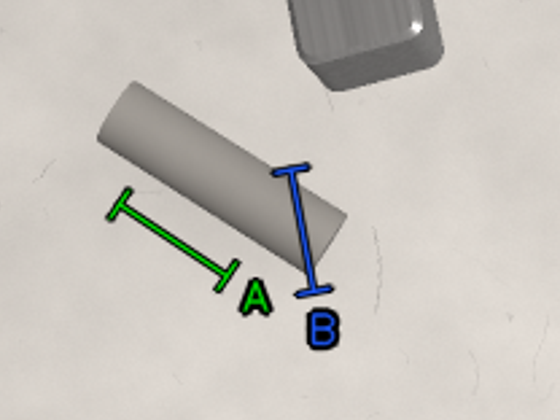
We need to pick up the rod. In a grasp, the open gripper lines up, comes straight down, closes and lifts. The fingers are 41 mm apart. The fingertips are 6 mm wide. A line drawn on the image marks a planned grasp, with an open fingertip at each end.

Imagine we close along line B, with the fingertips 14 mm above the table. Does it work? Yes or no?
No
